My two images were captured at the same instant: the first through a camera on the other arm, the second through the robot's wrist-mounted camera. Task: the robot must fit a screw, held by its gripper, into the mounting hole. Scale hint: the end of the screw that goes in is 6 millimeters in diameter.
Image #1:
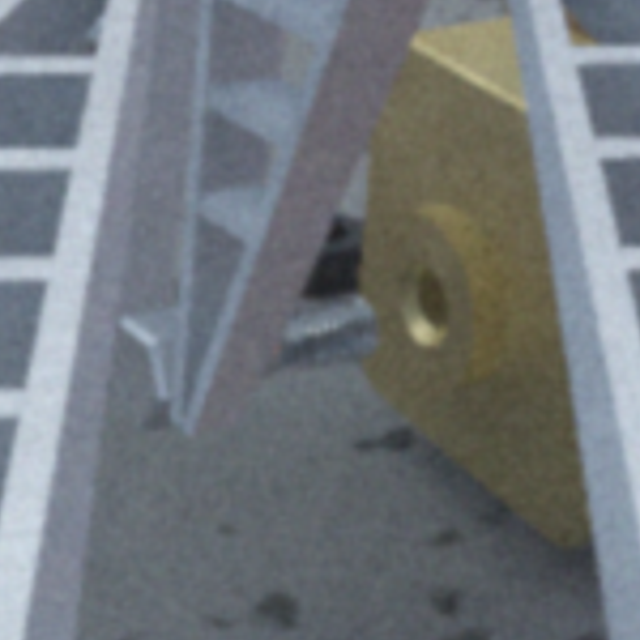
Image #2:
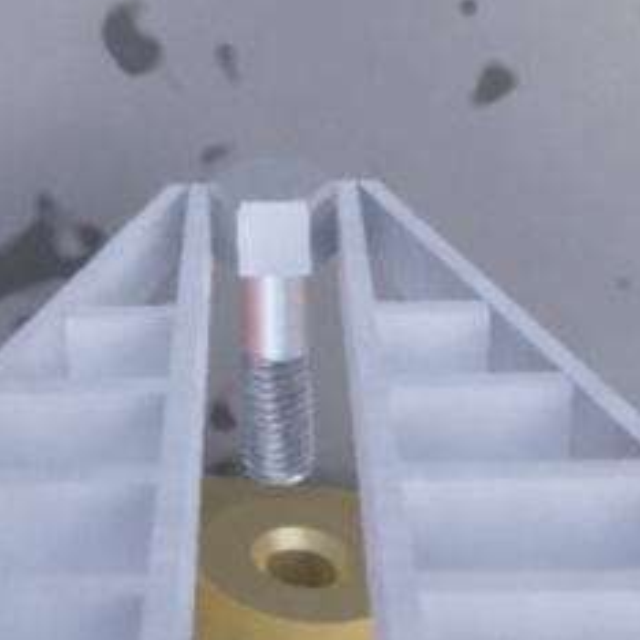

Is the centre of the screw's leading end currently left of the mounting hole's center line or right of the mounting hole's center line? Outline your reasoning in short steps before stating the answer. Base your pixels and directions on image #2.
Tip at (278, 465), mounting hole at (303, 556)
Gap along the axis ≈ 9.0 mm
Pushed straight in, it lands at (267, 557)
Its miss has a component of 35.3 px left
Scale that way ≈ 11.63 px/mm
Offset = 35.3 / 11.63 = 3.0 mm
Final answer: left
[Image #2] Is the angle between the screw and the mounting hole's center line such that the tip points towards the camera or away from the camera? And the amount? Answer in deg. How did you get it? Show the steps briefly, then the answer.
If it were straight, the screw would be seen about 60° from end-on
It's seen about 55° from end-on
Its rear end leans 60 - 55 = 5° towards the camera, so its tip points away from the camera
Final answer: 5 degrees away
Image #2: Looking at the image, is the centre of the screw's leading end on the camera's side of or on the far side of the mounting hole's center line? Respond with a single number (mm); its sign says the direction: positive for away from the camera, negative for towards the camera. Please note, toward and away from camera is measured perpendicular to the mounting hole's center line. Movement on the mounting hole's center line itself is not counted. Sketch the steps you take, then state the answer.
Image #2: tip at (278, 465), mounting hole at (303, 556)
Image #1: tip at (361, 327), mounting hole at (423, 302)
Let g be the gap along the axis, d the offset away from image #2's camera, and s the offset to the right in image #2
s ≈ -3.0 mm
In image #2 it looks 7.1 mm out along the axis: 0.84 g + 0.55 d + 0.01 s = 7.1
In image #1 it looks 1.1 mm across the axis (down is positive): 0.81 d - 0.59 s = 1.1
Solving: g = 9.0 mm, d = -0.8 mm
Final answer: -0.8
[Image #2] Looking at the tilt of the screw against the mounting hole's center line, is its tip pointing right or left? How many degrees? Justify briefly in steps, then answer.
Tip at (278, 465)
20 mm back along its center line: (274, 253)
If it were straight, that would be at (305, 247)
The difference has a component of 30.0 px left
At about 12.54 px/mm, that's 30.0 / 12.54 = 2.4 mm
Its rear end leans asin(2.4 / 20) = 7° that way, so its tip points right
Final answer: 7 degrees right
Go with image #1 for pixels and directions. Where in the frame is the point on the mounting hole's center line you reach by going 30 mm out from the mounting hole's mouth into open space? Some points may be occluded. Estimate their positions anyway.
(152, 359)
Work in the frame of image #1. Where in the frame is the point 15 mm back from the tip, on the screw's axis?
(235, 354)
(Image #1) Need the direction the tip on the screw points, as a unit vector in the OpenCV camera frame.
[0.82, -0.02, 0.57]
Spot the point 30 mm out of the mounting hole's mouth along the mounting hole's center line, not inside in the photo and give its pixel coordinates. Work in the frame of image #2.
(345, 236)
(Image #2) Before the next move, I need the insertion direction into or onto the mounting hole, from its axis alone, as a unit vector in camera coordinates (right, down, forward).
[-0.09, 0.95, 0.31]
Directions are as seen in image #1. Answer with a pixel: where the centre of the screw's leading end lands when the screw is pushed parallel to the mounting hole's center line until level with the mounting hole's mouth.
(439, 310)
